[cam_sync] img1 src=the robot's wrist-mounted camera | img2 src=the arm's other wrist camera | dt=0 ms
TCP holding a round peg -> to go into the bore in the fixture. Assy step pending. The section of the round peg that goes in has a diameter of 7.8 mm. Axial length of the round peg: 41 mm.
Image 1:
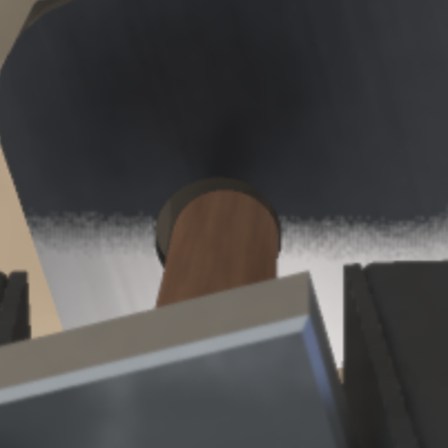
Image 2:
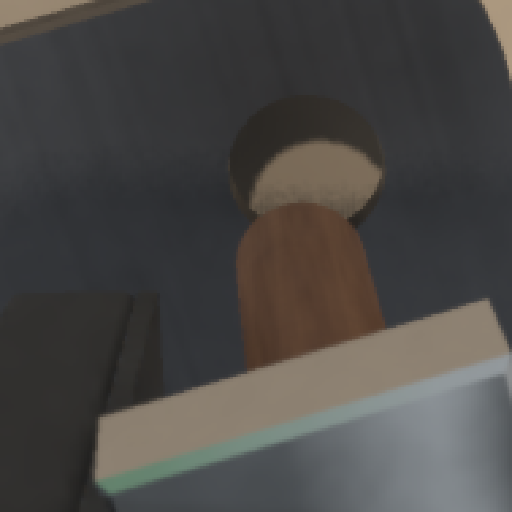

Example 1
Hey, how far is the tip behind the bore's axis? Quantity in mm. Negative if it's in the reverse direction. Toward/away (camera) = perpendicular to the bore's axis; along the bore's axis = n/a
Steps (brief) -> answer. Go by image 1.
Image 1: tip at (225,240), bore at (218,238)
Image 2: tip at (300,263), bore at (306,170)
Let g be the gap along the axis, d the offset away from image 1's camera, and s the offset to the right in image 1
s ≈ 0.6 mm
In image 1 it looks 0.2 mm out along the axis: 0.34 g + 0.94 d - 0.01 s = 0.2
In image 2 it looks 5.6 mm out along the axis: 0.3 g - 0.95 d + 0.01 s = 5.6
Solving: g = 9.0 mm, d = -3.0 mm
Final answer: -3.0
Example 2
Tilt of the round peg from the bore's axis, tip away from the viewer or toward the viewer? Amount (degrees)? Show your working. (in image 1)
If it were straight, the round peg would be seen about 20° from end-on
It's seen about 20° from end-on
Its back end leans 20 - 20 = 0°
Final answer: 0°
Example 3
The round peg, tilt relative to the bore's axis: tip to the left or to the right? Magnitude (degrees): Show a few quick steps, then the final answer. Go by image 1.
Tip at (225,240)
30 mm back along its center line: (199,421)
If it were straight, that would be at (230,422)
The difference has a component of 31.5 px to the left
At about 17.91 px/mm, that's 31.5 / 17.91 = 1.8 mm
Its back end leans asin(1.8 / 30) = 3° that way, so its tip points to the right
Final answer: Right, 3°
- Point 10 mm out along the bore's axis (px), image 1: (218,284)
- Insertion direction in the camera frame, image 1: [0.01, -0.30, 0.95]
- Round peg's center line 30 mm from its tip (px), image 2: (342,488)
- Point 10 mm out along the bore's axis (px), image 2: (308,221)
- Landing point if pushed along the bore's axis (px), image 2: (299,215)
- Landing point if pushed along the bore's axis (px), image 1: (224,201)
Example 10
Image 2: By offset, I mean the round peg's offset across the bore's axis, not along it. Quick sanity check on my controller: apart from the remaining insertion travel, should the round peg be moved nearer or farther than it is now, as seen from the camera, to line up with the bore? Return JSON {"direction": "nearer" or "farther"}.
{"direction": "nearer"}
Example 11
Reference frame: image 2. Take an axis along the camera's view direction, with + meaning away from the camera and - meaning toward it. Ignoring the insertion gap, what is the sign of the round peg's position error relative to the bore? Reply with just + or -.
+
